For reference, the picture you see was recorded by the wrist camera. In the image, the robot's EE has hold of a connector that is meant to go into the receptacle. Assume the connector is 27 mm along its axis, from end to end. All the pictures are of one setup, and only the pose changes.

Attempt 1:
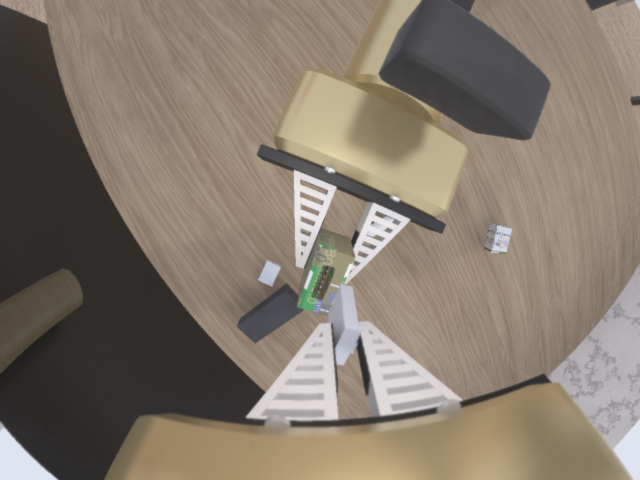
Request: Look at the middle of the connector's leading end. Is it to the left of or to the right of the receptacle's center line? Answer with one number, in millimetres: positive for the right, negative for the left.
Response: 7.1
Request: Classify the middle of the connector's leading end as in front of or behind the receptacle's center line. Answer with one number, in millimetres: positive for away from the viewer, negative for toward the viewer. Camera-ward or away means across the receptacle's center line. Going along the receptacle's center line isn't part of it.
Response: 2.6

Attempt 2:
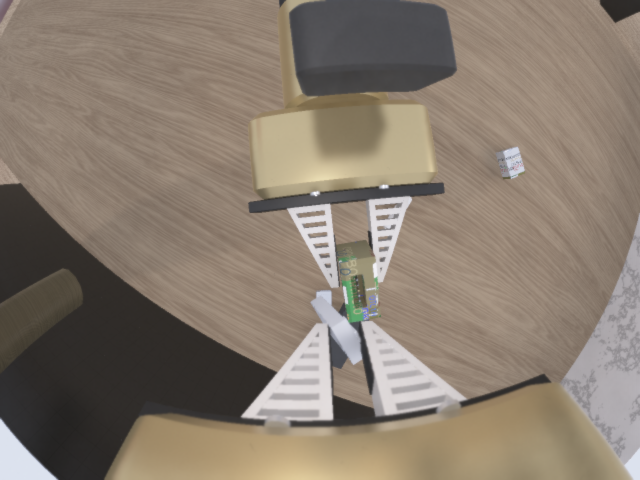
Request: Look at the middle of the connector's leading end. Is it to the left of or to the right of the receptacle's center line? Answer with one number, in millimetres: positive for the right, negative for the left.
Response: -17.2

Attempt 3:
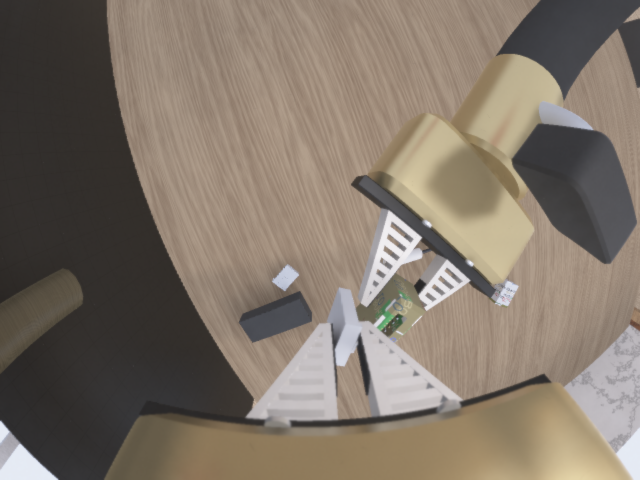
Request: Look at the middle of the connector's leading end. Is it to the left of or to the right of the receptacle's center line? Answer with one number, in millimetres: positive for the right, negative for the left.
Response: -21.3
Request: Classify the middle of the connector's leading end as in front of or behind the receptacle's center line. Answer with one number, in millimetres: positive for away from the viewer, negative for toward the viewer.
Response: -20.2

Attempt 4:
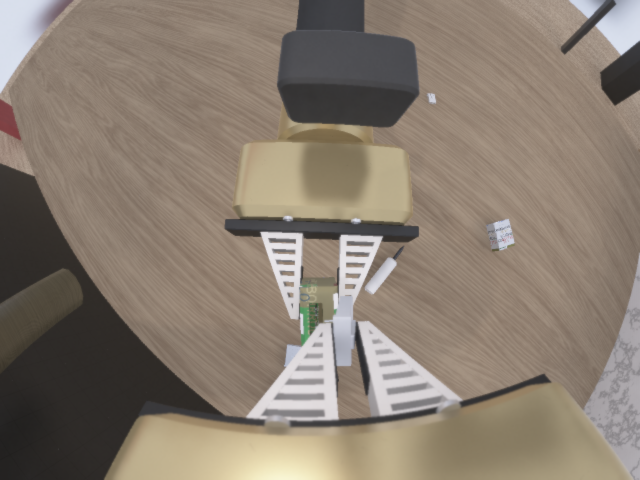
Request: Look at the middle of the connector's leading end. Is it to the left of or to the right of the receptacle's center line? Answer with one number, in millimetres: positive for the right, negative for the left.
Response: 14.1
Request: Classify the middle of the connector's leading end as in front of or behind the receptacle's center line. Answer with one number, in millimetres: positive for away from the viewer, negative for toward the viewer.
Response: -2.8

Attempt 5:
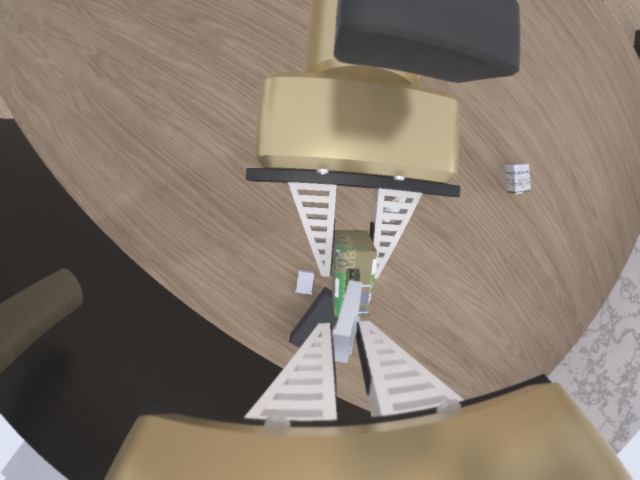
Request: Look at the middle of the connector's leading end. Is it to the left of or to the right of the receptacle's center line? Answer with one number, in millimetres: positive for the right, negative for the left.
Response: 0.1
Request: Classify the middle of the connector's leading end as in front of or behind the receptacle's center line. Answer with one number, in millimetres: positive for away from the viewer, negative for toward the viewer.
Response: -0.2

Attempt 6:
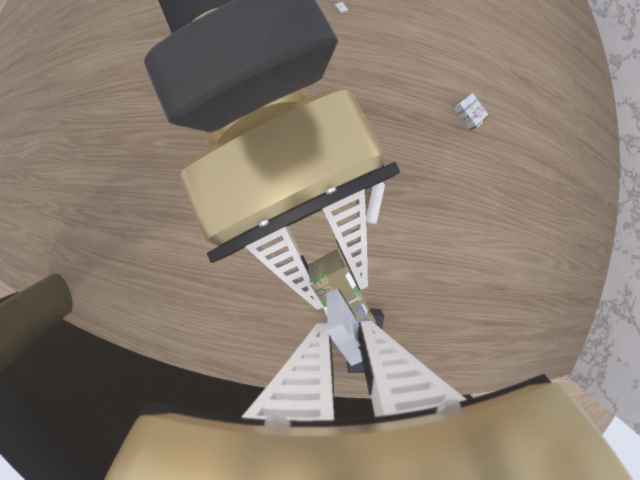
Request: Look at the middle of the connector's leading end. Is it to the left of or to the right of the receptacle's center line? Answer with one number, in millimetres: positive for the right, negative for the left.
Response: -0.5
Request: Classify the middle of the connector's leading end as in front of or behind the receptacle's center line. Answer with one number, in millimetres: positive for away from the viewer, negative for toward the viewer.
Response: -2.6

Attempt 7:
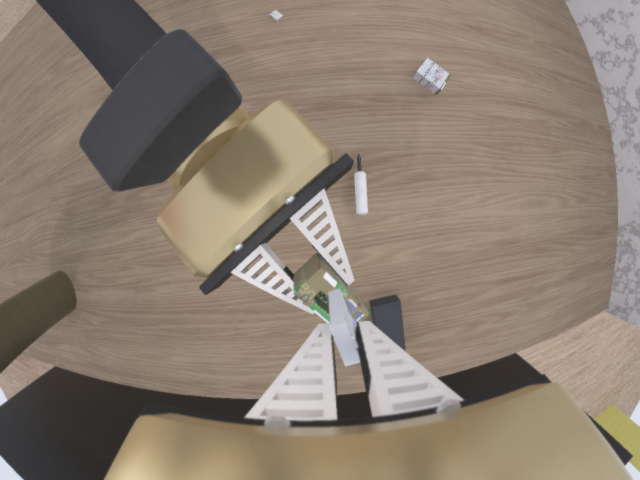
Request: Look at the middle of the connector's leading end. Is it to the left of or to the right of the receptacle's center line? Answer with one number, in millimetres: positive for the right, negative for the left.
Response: 4.2
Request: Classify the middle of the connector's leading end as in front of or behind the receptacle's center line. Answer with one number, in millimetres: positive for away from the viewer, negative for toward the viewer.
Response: -2.1

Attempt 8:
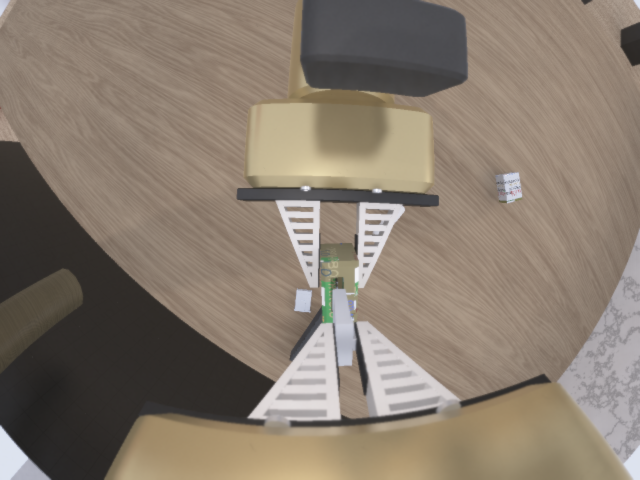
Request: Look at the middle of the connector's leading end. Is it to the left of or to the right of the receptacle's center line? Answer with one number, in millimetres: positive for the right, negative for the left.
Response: 0.0
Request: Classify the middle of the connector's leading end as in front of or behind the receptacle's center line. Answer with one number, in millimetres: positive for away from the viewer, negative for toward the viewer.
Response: 0.0
